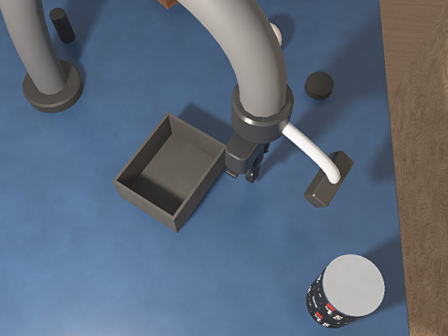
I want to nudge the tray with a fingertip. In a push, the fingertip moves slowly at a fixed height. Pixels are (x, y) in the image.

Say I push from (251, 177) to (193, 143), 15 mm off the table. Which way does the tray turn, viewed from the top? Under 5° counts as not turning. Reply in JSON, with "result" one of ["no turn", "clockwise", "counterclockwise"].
{"result": "counterclockwise"}
